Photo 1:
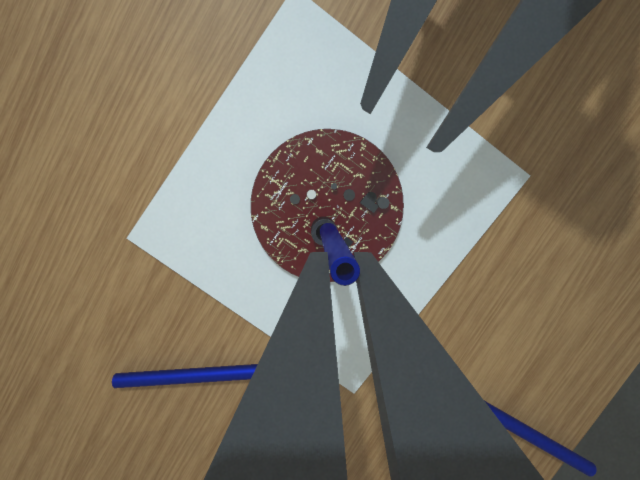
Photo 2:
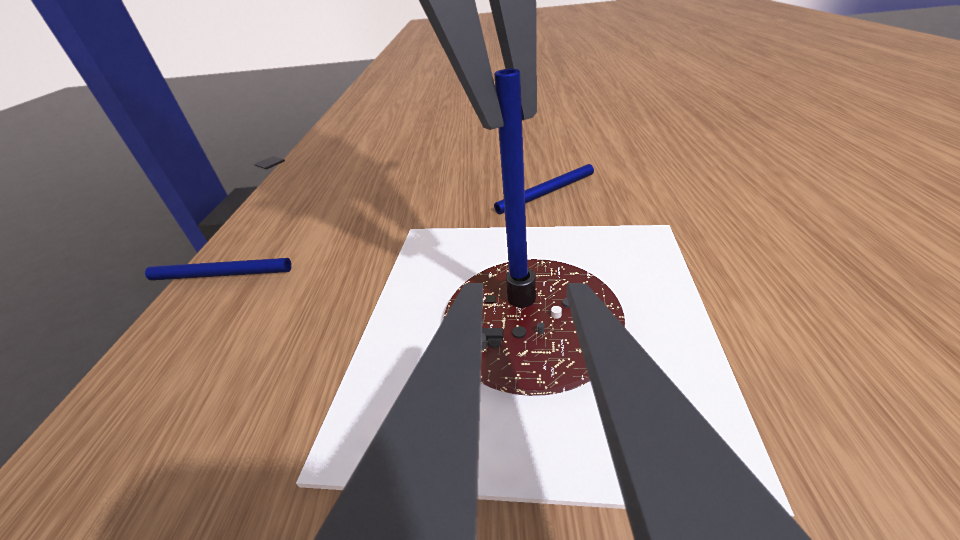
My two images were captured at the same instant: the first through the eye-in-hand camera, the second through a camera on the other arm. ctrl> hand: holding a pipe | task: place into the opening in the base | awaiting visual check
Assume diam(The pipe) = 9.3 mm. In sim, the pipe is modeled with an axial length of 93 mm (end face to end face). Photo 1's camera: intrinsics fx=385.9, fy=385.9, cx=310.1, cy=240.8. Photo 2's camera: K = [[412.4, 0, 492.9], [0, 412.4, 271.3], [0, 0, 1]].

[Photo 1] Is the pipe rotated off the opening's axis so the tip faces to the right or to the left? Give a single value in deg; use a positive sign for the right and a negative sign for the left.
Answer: 0
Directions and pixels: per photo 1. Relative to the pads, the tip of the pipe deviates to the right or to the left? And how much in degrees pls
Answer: 0 deg
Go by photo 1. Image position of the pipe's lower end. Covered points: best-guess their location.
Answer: (328, 231)
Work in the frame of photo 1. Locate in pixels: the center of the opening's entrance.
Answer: (324, 232)
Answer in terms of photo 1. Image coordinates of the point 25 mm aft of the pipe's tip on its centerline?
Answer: (331, 238)
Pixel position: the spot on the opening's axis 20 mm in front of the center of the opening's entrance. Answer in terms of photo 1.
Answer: (326, 237)
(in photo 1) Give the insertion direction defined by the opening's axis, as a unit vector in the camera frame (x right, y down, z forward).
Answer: [-0.01, -0.16, 0.99]
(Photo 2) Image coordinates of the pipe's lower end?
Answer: (518, 272)
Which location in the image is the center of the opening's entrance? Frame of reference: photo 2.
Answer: (520, 275)
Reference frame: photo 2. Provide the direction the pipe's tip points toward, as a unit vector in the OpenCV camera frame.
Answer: [0.08, 0.77, 0.63]
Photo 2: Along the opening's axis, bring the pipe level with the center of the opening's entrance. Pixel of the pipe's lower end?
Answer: (518, 278)
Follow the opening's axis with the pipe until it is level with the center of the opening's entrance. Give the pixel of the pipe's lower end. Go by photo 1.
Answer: (328, 230)
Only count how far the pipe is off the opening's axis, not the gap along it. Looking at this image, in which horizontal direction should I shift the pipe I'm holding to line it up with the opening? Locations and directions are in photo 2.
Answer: To the right.
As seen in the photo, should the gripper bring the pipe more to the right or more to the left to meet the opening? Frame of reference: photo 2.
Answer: It should bring it more to the right.
